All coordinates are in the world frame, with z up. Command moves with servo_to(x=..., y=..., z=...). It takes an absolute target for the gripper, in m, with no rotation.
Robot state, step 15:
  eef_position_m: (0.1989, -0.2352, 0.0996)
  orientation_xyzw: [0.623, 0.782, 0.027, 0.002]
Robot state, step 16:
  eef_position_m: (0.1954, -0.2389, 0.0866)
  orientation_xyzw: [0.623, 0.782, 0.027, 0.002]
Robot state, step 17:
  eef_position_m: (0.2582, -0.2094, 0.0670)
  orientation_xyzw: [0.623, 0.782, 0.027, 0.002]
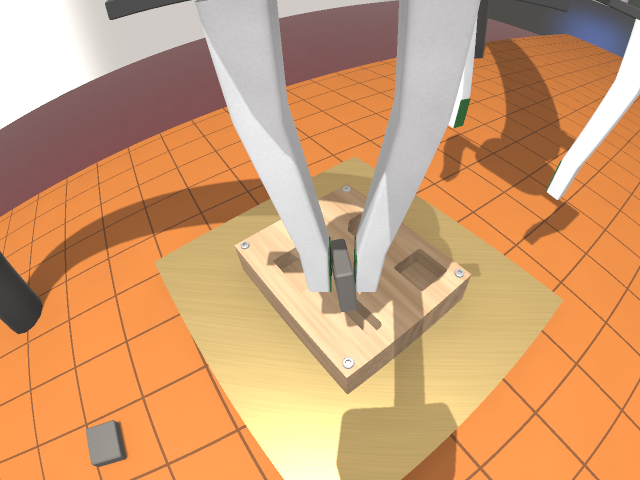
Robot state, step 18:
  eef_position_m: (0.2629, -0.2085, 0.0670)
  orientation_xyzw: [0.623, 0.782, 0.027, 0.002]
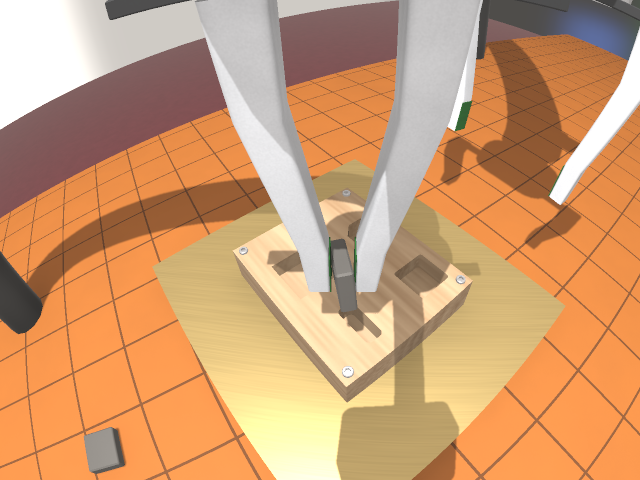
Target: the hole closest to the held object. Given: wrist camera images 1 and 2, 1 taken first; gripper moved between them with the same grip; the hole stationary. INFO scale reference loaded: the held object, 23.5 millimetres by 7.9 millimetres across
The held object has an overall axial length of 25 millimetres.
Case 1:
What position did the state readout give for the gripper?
(0.2629, -0.2085, 0.0670)

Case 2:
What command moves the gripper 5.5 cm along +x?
servo_to(x=0.3179, y=-0.2085, z=0.0670)

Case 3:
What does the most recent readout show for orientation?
[0.623, 0.782, 0.027, 0.002]
